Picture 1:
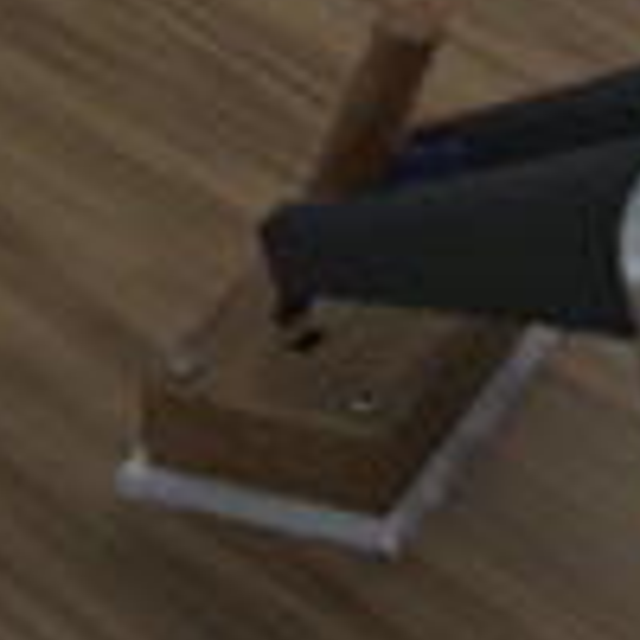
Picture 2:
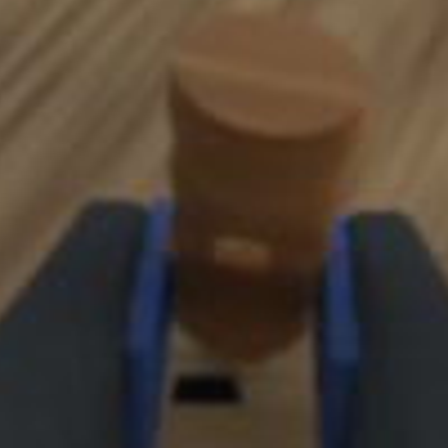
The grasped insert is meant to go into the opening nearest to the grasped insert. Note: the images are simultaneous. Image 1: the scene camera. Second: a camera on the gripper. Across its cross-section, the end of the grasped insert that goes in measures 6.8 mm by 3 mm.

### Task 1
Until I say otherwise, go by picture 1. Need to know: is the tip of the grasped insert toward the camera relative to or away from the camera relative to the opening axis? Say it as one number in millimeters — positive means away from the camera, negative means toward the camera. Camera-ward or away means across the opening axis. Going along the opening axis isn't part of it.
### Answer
5.5
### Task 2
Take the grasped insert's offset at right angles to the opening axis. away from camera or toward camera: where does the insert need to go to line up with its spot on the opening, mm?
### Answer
toward camera, 5.5 mm
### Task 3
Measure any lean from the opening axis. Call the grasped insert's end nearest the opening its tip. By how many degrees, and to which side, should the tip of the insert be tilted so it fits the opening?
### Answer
19° to the right
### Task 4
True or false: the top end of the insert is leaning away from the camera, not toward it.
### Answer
False
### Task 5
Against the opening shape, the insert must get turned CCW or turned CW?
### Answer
CCW
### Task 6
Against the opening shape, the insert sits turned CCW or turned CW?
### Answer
CW
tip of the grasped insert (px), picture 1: [287, 318]
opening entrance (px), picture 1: [308, 340]
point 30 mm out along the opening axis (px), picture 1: [304, 179]
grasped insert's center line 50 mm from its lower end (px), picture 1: [385, 88]
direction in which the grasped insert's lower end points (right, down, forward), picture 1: [-0.37, 0.83, 0.42]
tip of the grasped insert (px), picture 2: [235, 345]
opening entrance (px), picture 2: [206, 389]
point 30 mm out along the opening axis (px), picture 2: [208, 201]
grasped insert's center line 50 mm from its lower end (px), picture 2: [259, 161]
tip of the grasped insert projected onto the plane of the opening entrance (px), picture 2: [235, 350]
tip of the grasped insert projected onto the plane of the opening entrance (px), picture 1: [287, 323]
